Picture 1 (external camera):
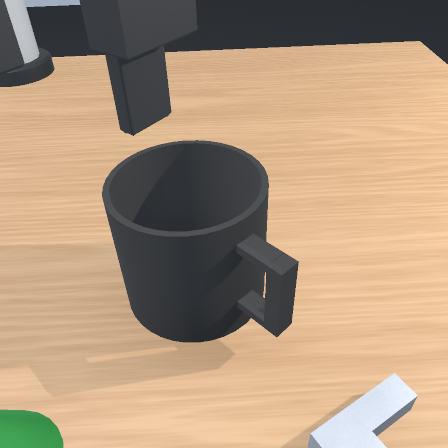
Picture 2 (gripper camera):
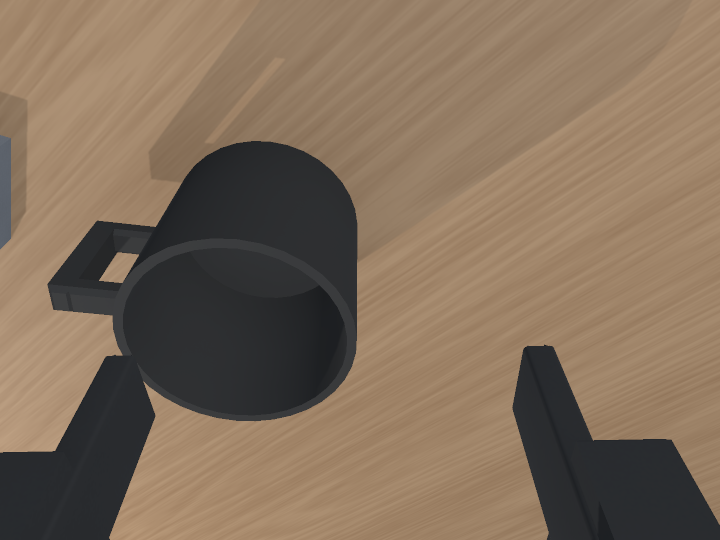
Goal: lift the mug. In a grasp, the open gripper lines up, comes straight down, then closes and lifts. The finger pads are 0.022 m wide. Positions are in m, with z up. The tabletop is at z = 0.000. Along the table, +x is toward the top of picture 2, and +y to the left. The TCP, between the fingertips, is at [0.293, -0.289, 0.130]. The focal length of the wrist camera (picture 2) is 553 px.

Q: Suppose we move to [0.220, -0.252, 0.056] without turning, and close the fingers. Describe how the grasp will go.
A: It slips out of the fingers as they lift.

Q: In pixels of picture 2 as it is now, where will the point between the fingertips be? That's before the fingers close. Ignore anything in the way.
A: [256, 372]

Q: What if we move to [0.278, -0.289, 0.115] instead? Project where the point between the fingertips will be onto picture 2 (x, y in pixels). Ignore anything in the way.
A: [334, 377]

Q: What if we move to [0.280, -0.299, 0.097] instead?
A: [367, 332]

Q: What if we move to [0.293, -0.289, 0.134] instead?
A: [330, 391]
